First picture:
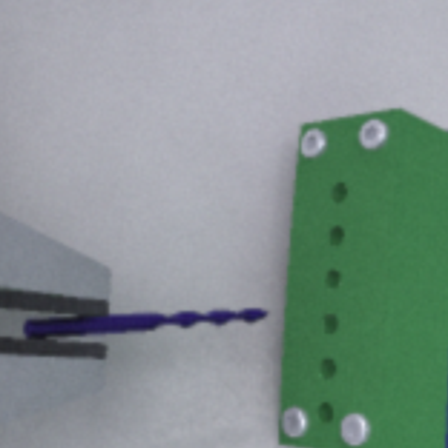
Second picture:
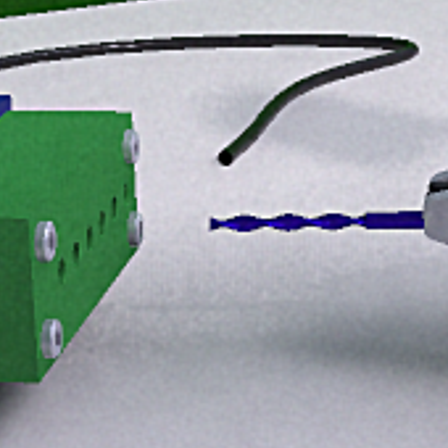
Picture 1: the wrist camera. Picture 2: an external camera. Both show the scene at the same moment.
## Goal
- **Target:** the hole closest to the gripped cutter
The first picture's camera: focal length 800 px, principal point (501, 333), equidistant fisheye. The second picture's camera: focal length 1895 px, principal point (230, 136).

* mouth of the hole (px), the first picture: (329, 324)
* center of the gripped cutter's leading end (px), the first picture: (263, 315)
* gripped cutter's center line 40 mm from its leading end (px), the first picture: (81, 326)
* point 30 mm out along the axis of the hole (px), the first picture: (221, 312)
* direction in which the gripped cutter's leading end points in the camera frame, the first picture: [0.47, -0.06, 0.88]
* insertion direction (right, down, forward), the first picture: [0.47, 0.06, 0.88]
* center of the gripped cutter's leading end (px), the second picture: (209, 224)
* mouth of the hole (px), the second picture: (102, 222)
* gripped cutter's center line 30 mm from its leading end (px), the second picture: (379, 220)
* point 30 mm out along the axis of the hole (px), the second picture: (267, 225)
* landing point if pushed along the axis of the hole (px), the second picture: (101, 222)
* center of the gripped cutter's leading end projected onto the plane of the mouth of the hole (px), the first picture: (330, 322)
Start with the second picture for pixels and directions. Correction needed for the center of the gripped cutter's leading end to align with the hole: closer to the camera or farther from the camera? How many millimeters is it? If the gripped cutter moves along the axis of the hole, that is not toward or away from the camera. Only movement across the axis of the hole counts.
0 mm
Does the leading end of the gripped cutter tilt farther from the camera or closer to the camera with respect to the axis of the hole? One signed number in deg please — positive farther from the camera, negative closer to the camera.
-6
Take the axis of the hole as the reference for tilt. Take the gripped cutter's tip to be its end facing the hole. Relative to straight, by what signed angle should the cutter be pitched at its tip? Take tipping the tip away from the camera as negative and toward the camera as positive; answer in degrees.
-6°
